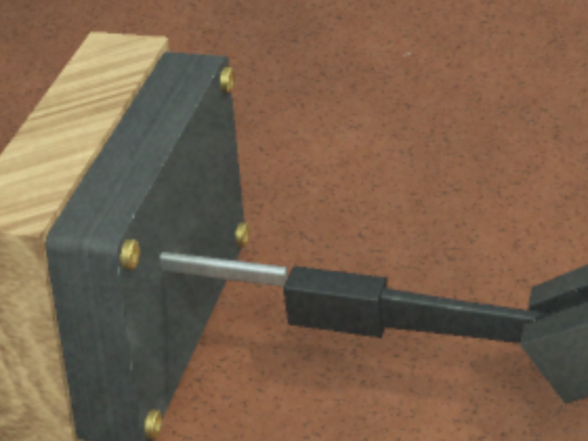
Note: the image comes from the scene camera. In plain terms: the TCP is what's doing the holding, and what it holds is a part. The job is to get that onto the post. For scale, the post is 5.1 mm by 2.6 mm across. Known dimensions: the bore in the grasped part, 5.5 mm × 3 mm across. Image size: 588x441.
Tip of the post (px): (286, 277)
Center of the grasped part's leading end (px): (290, 295)
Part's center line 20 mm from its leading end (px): (376, 306)
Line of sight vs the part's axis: 73.3°
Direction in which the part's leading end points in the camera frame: [-0.90, -0.05, 0.44]
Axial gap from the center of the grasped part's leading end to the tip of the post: 2.0 mm
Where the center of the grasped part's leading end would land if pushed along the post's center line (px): (282, 293)

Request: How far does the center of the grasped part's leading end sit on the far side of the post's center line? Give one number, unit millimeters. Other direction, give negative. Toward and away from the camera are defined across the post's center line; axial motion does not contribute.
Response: -2.6

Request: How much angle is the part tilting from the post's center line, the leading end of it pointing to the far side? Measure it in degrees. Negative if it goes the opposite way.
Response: 3.2

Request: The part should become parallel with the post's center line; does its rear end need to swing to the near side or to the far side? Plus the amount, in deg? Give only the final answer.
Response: Far side, 3.2°

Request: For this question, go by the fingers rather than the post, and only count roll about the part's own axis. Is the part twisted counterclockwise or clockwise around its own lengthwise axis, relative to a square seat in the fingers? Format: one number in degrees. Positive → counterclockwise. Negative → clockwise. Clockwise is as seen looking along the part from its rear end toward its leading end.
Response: 0.0
